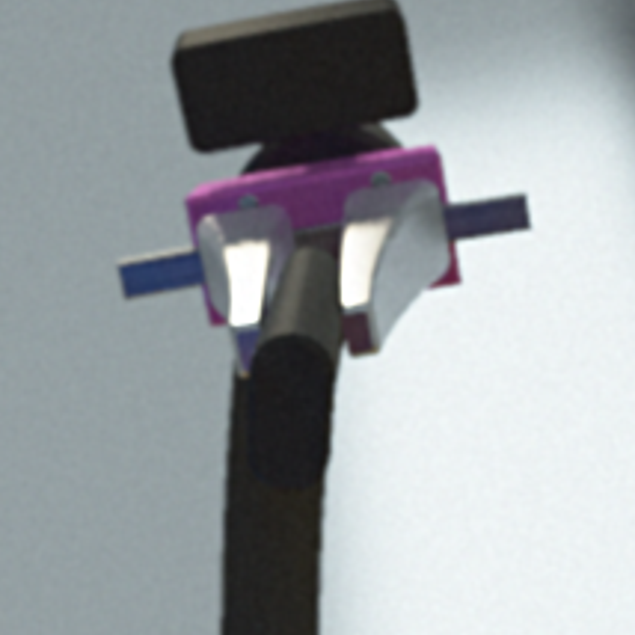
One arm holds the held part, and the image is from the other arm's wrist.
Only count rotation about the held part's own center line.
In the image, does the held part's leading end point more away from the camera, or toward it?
toward
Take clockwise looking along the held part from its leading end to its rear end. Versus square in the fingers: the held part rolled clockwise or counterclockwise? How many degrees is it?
clockwise, 13 deg
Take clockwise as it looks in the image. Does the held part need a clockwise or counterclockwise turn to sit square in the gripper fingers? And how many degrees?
counterclockwise, 13 deg
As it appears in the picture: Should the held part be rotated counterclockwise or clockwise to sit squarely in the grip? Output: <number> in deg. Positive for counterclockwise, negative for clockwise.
13
